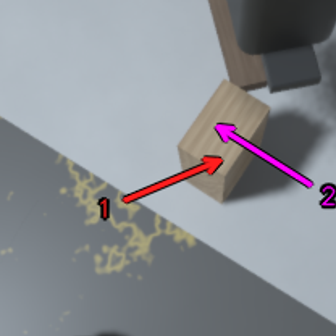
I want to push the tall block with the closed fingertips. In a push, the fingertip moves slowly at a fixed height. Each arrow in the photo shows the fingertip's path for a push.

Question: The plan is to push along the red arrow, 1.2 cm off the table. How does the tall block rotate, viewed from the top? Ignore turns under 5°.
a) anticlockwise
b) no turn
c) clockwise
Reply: b

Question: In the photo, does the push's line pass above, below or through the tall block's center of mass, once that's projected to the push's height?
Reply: Through it

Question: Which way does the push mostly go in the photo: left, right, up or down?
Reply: right

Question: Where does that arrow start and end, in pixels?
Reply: From (125, 200) to (219, 160)
